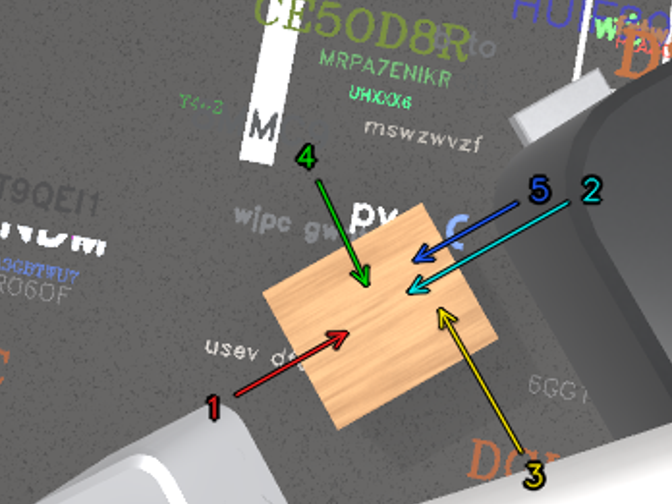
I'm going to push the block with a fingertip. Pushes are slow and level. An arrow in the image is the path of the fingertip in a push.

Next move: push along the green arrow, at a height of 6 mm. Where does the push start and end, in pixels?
From (318, 181) to (366, 284)

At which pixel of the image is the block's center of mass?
(378, 311)

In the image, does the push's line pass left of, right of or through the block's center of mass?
Through it

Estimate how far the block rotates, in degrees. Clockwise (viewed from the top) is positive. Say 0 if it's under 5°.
0
